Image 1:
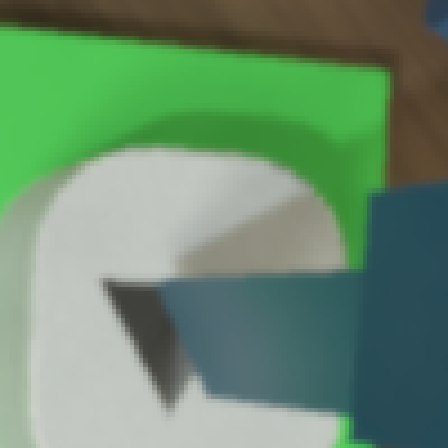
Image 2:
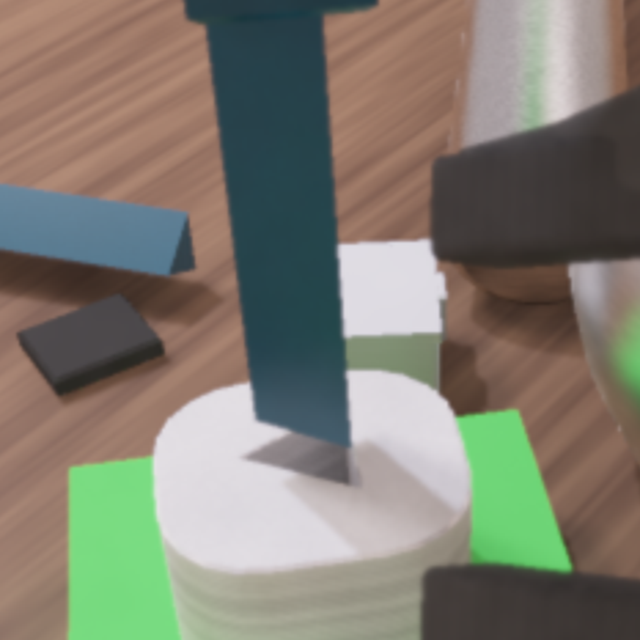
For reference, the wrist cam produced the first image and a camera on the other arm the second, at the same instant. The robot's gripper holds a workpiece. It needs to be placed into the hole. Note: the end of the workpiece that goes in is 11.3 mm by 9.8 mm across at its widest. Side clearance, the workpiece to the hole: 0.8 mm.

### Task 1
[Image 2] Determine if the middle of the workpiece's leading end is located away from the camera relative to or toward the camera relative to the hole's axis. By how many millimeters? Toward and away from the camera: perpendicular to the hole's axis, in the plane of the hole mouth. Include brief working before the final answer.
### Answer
Image 2: tip at (317, 415), hole at (315, 447)
Image 1: tip at (213, 323), hole at (173, 326)
Let g be the gap along the axis, d the offset away from image 2's camera, and s the offset to the right in image 2
s ≈ 0.5 mm
In image 2 it looks 3.3 mm out along the axis: 0.74 g + 0.67 d = 3.3
In image 1 it looks 3.4 mm out along the axis: 0.3 g - 0.95 d + 0.07 s = 3.4
Solving: g = 6.0 mm, d = -1.7 mm
Answer: toward, 1.7 mm

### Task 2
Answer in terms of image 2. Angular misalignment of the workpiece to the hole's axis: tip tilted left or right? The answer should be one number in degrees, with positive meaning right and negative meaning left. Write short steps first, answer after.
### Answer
Tip at (317, 415)
30 mm back along its center line: (295, 168)
If it were straight, that would be at (295, 168)
The difference has a component of 0.0 px left
At about 11.01 px/mm, that's 0.0 / 11.01 = 0.0 mm
Its back end leans asin(0.0 / 30) = 0° that way
Answer: 0
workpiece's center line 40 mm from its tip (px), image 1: (408, 327)
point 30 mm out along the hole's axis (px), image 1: (297, 329)
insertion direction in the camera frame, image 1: [-0.45, -0.02, 0.89]
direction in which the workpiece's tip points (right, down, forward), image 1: [-0.45, -0.02, 0.89]
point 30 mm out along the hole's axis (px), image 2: (293, 214)
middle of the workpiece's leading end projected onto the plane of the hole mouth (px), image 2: (320, 457)
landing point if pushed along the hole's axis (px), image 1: (191, 322)

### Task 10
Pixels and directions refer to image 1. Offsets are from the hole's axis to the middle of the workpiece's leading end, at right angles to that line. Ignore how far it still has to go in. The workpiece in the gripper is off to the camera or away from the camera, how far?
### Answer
Away from the camera, 1.6 mm.

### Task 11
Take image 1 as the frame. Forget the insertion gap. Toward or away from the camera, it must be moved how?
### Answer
Toward the camera
